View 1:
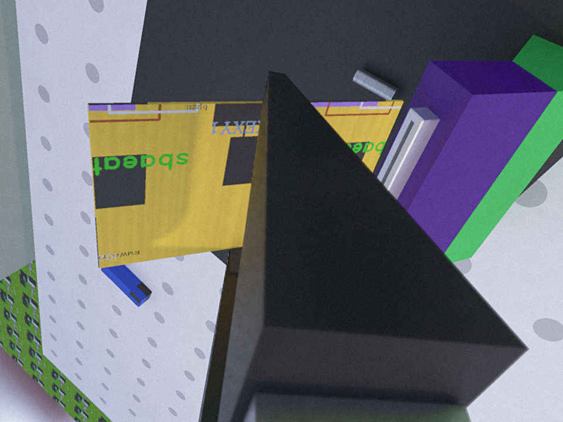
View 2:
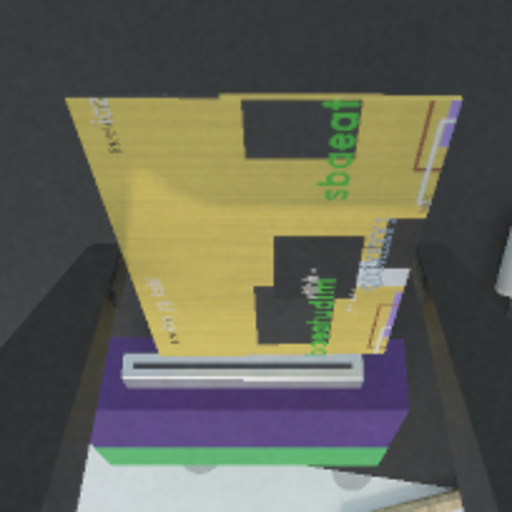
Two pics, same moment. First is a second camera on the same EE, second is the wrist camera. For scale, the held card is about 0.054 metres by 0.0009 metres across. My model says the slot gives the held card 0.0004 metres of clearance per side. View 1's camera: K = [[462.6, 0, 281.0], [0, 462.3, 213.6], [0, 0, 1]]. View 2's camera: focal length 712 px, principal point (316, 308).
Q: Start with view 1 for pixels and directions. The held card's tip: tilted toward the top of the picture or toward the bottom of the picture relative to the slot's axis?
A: Down
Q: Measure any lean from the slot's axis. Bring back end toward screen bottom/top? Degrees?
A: Toward screen bottom, 2°
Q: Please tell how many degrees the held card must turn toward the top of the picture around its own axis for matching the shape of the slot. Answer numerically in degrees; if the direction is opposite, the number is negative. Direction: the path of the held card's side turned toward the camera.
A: -1
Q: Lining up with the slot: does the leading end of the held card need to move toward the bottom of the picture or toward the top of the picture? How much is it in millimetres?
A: Down, 6 mm
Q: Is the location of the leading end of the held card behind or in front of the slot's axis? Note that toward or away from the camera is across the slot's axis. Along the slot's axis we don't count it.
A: In front
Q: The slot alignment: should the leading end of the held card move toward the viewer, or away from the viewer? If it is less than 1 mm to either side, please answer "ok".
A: Away
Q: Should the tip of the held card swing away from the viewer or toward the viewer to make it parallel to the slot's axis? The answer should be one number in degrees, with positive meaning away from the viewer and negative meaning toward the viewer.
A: 2
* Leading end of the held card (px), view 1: (371, 172)
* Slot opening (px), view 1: (379, 188)
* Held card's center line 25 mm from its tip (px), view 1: (305, 178)
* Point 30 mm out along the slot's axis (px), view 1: (306, 199)
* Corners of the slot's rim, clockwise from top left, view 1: (410, 121), (413, 124), (355, 241), (353, 238)
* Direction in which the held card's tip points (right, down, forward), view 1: [0.90, -0.11, 0.42]
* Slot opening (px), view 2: (244, 365)
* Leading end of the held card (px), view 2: (273, 354)
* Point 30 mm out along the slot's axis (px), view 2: (238, 316)
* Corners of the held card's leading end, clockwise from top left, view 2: (166, 353), (377, 350), (377, 354), (166, 357)
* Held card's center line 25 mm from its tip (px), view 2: (271, 305)
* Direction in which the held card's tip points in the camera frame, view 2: [-0.04, 0.47, 0.88]
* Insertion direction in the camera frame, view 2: [-0.05, 0.42, 0.91]
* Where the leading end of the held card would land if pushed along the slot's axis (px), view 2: (273, 363)
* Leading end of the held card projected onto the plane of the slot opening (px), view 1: (386, 170)
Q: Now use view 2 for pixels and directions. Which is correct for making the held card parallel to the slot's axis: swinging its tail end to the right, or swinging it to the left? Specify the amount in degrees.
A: 0°
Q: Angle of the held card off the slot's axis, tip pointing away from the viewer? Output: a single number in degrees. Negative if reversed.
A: -3
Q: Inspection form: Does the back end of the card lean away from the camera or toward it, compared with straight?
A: The back end leans 3° away from the camera.
